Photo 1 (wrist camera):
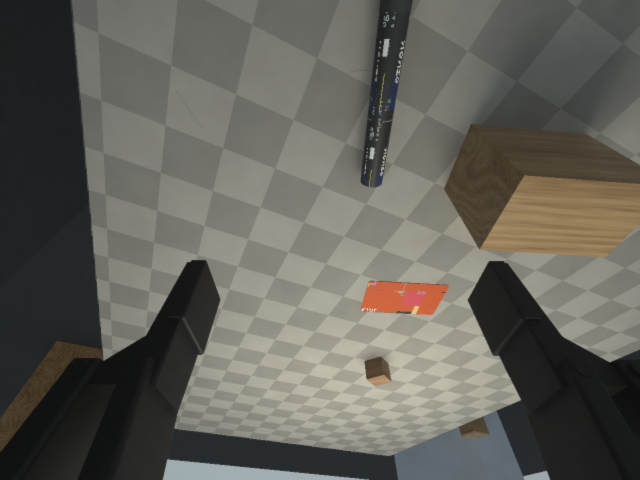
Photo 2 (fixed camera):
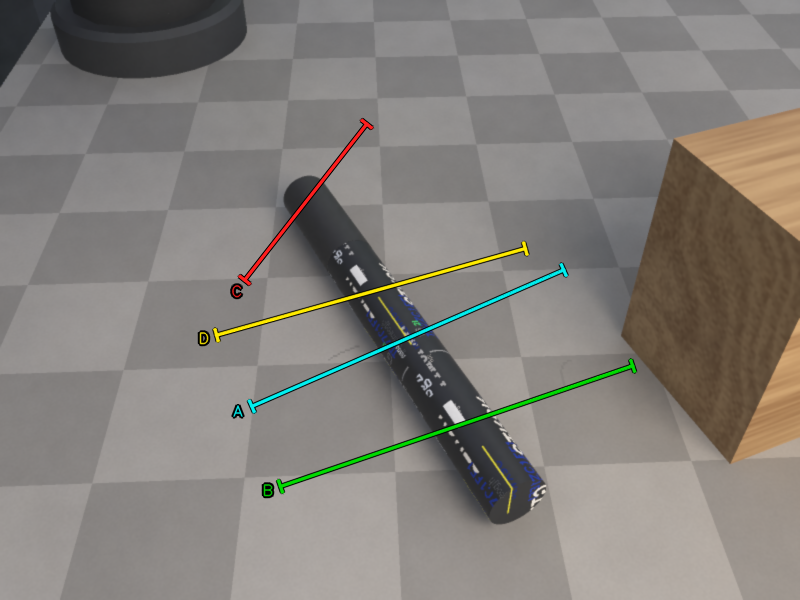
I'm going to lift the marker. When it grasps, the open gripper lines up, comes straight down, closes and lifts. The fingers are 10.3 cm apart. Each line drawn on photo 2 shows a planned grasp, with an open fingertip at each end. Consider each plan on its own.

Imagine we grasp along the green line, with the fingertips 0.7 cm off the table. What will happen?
A finger hits the wooden block on the way in.

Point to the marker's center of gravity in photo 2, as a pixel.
[390, 318]

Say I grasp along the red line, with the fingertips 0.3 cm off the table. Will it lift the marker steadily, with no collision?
No

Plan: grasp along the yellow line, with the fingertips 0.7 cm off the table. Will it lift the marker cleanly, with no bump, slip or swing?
Yes
